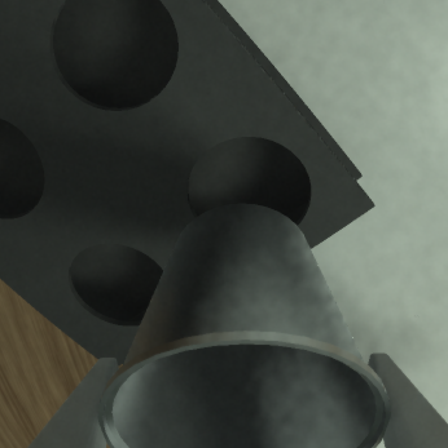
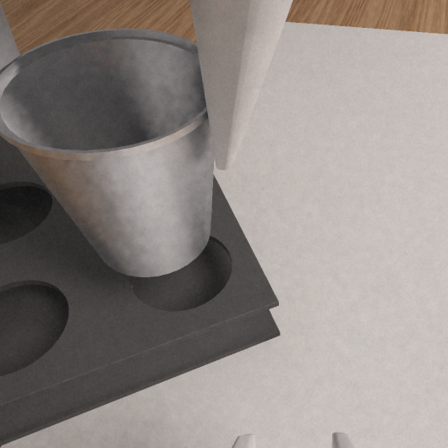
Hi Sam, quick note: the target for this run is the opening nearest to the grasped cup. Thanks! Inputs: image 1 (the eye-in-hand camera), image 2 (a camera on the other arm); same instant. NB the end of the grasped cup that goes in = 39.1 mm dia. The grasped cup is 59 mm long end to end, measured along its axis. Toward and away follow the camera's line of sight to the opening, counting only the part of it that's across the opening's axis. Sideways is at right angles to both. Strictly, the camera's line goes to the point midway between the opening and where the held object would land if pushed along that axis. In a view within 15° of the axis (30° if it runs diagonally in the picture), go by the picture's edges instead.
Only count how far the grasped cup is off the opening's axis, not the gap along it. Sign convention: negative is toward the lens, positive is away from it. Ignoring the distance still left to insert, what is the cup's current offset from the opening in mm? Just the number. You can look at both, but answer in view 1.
6.6
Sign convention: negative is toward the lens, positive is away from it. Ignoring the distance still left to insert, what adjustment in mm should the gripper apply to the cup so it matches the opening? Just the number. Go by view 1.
-6.6
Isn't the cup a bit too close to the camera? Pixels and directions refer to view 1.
No
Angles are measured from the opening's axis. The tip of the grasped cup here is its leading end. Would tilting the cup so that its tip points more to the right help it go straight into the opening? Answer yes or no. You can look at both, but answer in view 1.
yes
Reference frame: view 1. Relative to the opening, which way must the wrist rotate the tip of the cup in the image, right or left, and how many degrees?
Right, 2 degrees
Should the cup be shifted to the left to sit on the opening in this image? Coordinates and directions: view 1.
No
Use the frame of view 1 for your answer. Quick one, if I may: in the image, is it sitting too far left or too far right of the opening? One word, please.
left
